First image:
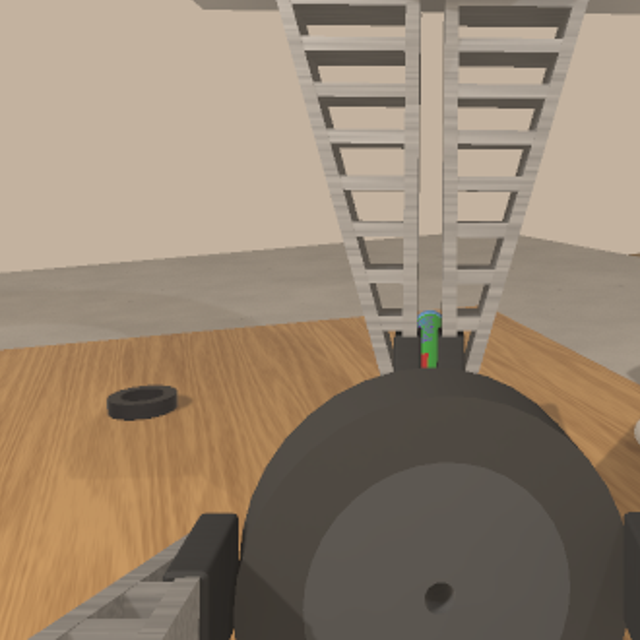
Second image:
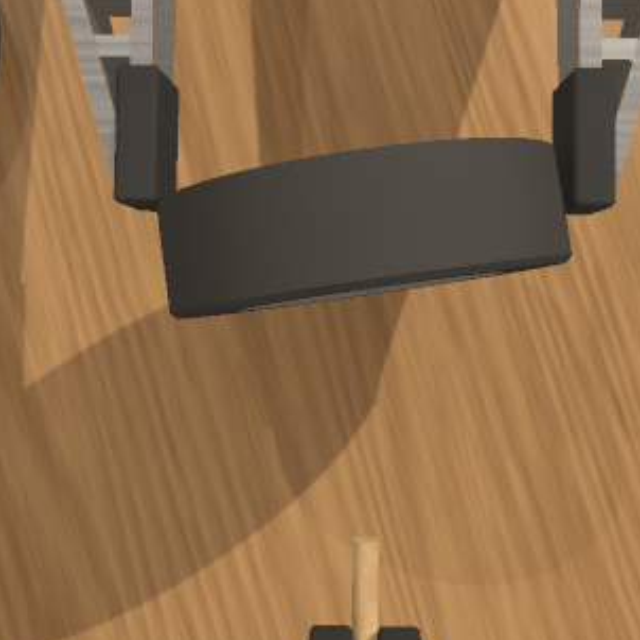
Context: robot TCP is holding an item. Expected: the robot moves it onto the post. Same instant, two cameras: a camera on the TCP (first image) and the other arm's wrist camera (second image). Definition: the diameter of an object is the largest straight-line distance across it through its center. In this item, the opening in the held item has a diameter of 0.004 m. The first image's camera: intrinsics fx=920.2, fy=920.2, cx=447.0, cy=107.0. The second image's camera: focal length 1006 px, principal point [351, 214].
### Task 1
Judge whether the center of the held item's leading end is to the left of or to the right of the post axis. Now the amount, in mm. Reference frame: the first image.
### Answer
left, 0.5 mm
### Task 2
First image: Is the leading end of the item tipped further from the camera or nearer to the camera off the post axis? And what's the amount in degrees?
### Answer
0°
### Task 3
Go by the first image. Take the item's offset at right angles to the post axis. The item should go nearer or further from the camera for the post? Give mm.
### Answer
Nearer, 0.9 mm.
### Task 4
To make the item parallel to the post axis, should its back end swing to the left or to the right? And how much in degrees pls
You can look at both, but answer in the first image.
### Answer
left, 9°
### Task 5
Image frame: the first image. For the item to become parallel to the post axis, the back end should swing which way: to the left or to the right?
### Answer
left
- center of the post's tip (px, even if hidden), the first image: [428, 458]
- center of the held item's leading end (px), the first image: [423, 546]
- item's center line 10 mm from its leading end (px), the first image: [434, 581]
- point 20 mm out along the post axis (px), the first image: [427, 507]
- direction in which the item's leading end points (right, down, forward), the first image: [-0.17, 0.01, 0.99]
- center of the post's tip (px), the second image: [366, 539]
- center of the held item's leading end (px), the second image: [371, 291]
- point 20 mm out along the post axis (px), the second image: [367, 375]
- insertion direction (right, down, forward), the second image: [-0.01, 0.99, -0.10]
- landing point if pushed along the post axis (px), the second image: [369, 537]
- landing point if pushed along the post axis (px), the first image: [425, 463]
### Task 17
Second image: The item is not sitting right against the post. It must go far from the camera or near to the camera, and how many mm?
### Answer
Near to the camera, by 0.9 mm.
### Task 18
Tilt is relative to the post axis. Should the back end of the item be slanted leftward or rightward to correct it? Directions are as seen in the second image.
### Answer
It should be slanted rightward.
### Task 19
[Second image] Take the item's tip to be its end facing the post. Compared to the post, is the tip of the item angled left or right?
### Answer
Right.
